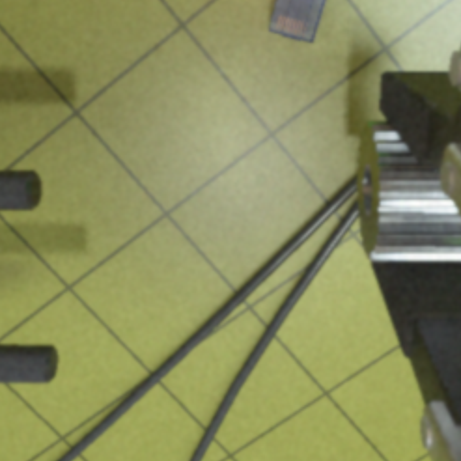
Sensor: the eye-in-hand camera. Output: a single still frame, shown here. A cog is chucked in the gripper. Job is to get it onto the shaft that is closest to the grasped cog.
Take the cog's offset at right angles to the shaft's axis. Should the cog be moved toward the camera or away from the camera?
away from the camera
